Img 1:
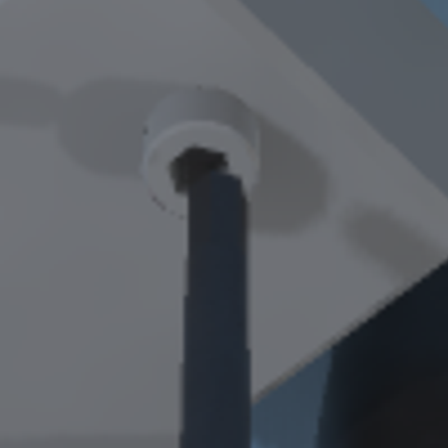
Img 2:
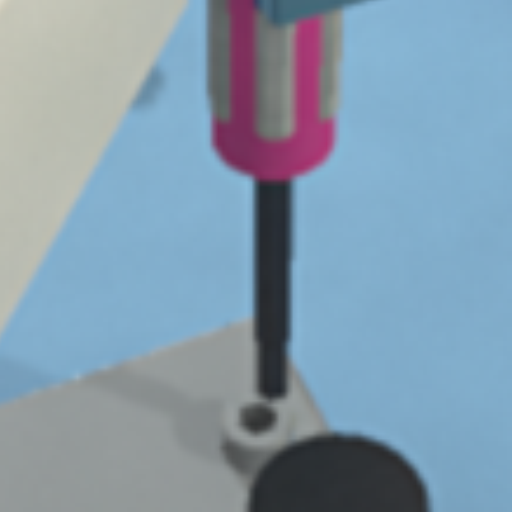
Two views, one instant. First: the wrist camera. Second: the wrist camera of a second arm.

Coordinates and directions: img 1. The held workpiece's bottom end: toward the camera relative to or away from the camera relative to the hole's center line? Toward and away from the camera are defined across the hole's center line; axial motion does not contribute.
Toward
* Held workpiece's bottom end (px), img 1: [218, 193]
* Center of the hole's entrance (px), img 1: [200, 173]
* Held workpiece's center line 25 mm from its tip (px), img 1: [215, 393]
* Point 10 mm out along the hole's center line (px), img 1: [197, 245]
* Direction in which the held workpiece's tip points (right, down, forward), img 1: [-0.01, -0.45, 0.89]
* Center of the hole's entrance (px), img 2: [257, 418]
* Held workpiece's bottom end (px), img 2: [272, 389]
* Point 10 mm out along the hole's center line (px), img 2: [257, 366]
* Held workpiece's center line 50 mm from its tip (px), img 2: [273, 94]
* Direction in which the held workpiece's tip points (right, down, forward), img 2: [-0.02, 0.78, 0.63]
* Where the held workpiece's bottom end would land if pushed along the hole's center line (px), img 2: [272, 413]
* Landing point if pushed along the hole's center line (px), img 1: [219, 159]
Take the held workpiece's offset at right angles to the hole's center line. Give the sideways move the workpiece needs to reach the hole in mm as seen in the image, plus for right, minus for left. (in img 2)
-2 mm
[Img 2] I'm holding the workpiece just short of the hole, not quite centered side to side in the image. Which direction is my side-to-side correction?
Leftward.
